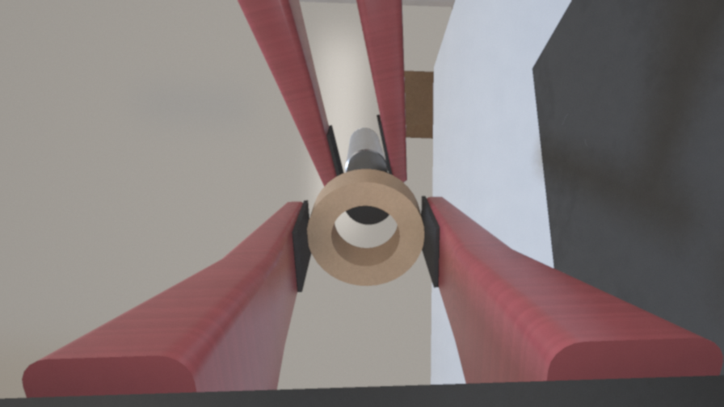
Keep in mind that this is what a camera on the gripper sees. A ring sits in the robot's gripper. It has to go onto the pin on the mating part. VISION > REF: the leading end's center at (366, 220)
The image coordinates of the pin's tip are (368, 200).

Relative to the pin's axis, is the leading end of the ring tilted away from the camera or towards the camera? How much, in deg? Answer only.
Towards, 8°
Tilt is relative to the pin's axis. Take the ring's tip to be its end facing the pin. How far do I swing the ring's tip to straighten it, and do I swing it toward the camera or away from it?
8°, away from the camera
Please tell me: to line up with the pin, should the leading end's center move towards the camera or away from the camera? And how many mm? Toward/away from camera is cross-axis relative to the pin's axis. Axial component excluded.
Towards, 1.6 mm
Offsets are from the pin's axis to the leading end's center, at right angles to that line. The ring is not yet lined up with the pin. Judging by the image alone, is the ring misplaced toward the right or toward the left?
Toward the left
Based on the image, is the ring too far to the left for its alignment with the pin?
Yes
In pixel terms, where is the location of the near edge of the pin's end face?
(367, 174)
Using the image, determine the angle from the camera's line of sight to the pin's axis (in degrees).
15°
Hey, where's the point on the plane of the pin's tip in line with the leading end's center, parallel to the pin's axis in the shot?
(365, 204)
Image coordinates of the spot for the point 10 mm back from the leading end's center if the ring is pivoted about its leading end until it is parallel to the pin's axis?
(366, 230)
